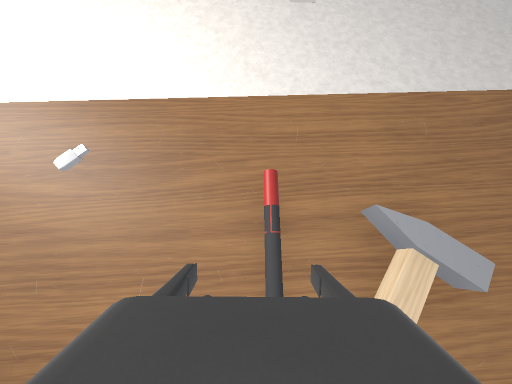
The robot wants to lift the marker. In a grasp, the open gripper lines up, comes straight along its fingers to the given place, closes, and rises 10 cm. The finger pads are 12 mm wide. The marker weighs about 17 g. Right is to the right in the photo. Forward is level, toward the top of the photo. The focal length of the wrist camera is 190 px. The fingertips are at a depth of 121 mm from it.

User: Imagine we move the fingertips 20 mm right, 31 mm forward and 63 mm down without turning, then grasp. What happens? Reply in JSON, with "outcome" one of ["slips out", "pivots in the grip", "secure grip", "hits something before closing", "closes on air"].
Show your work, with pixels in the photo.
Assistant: Open fingertips: (237, 234) and (309, 235)
Their height above the table: 7 mm
Way in: clear.
The fingers overlap it by 13 mm from their tips.
Width at the pads: 15 mm
Once gripped, the pads press on it head-on.
Weight: about 17 g
Center of mass: (272, 235)
The pads can hold that.
Answer: {"outcome": "secure grip"}

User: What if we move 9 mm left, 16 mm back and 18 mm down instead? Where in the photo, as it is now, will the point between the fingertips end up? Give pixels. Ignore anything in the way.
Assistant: (240, 295)

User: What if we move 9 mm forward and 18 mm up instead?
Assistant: (254, 256)

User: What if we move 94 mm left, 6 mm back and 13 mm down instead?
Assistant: (115, 281)

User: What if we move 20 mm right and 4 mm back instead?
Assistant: (286, 279)

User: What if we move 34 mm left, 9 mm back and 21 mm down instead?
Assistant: (206, 283)

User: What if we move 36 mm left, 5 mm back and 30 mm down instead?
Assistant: (207, 277)

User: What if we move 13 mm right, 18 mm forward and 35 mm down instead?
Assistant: (269, 246)
